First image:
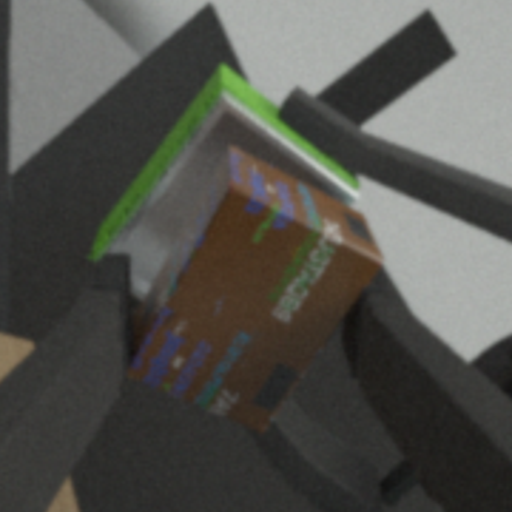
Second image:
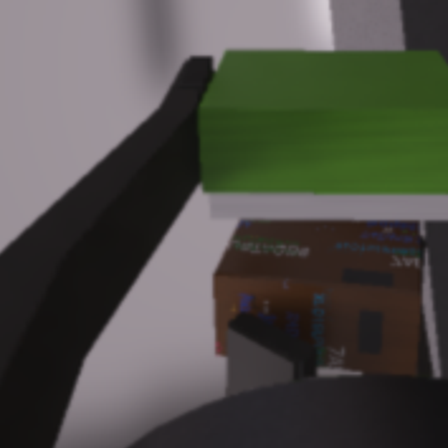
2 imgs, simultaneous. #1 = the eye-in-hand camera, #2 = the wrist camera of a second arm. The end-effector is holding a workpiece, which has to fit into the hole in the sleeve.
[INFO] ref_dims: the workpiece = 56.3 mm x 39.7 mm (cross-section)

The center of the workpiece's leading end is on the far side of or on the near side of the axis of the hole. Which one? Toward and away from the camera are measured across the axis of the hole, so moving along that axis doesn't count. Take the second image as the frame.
Near side
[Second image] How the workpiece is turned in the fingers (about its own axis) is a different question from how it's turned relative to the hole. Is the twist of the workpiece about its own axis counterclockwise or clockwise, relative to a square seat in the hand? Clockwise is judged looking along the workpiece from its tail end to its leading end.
Clockwise
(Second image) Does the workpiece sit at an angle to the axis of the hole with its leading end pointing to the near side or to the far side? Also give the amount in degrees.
0.0 deg
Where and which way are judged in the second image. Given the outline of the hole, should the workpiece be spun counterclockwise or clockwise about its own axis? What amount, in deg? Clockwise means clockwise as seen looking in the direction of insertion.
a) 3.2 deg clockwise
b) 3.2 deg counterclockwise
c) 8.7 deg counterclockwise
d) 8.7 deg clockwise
d
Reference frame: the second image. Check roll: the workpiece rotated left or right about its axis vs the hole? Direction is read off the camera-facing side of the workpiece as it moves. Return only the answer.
Left
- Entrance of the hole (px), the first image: (223, 233)
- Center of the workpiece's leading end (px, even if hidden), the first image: (244, 266)
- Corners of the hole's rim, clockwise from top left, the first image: (225, 109), (346, 198), (220, 340), (104, 267)
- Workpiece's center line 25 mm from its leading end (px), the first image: (248, 313)
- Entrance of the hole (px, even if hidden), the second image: (332, 177)
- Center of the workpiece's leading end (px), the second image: (324, 241)
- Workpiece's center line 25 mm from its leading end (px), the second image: (323, 313)
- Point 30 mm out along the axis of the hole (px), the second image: (331, 265)
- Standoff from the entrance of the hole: 18.3 mm
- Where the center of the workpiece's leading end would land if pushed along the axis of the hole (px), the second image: (325, 186)
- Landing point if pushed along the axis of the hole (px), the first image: (242, 237)
